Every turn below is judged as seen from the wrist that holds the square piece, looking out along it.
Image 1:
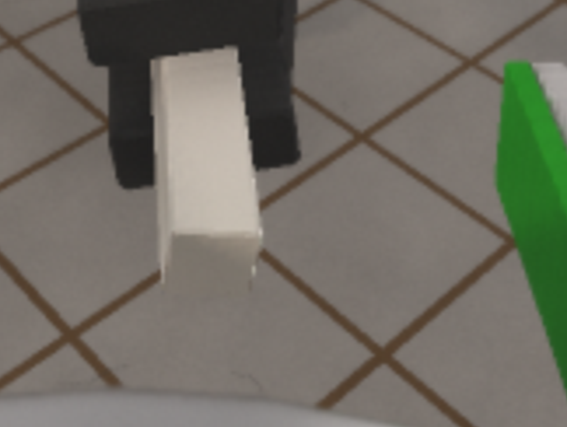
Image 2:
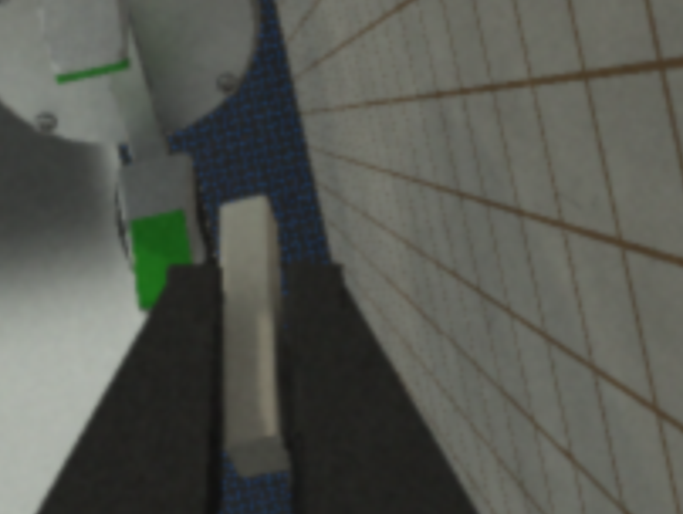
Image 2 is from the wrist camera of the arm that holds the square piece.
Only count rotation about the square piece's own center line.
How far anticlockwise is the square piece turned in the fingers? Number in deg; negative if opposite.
16

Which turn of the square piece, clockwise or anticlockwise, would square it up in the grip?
Clockwise
